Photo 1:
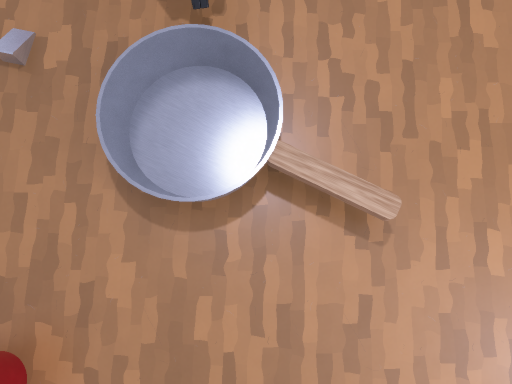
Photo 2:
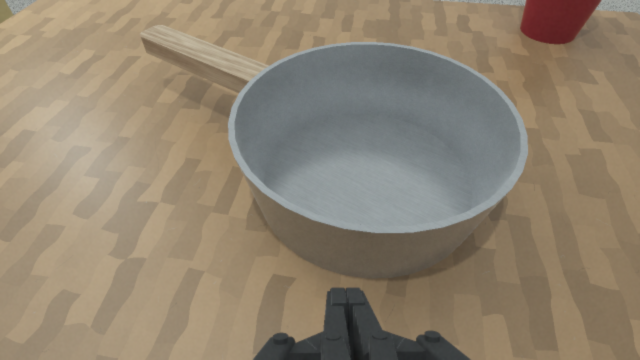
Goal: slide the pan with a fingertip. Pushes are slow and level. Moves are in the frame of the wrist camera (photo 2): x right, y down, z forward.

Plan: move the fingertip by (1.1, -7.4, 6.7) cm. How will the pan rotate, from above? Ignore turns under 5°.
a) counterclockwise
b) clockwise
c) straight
c

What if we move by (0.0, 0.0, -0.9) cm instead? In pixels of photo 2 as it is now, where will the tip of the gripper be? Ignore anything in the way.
(347, 326)

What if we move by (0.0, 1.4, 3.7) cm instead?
(340, 319)

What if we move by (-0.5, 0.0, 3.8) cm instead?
(330, 291)

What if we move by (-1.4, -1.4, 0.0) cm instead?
(310, 284)

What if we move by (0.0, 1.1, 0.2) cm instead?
(345, 343)

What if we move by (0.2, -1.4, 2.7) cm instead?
(345, 268)

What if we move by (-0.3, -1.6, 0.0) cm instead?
(338, 279)
